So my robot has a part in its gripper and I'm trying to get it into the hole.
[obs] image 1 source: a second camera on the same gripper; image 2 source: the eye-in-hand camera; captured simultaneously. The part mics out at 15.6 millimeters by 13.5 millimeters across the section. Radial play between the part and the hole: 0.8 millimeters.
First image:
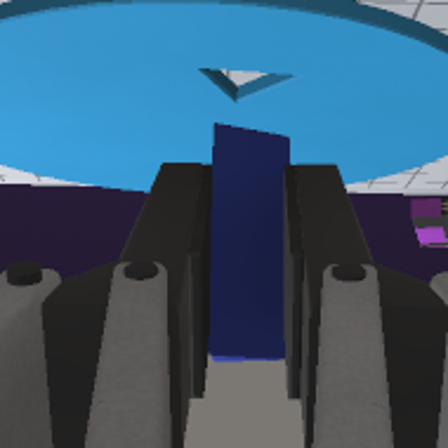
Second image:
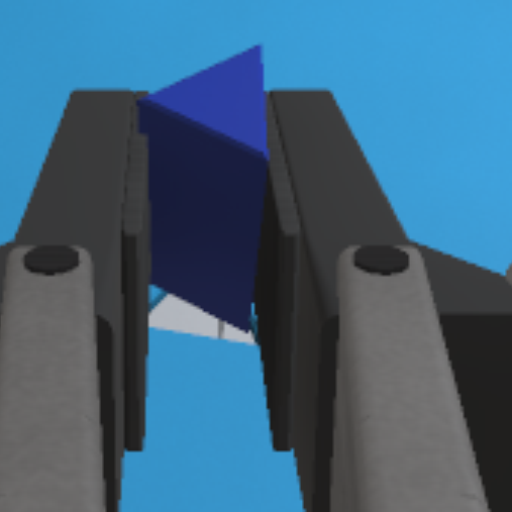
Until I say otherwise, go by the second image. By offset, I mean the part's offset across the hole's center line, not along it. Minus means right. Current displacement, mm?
-1.3 mm
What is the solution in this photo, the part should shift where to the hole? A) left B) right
A
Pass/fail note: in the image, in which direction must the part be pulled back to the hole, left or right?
Left
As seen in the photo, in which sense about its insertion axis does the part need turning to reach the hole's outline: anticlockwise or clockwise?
anticlockwise
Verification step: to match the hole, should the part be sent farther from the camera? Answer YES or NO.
YES
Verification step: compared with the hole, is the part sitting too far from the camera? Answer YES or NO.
NO
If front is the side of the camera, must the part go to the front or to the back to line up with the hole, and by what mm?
To the back, 3.4 mm.
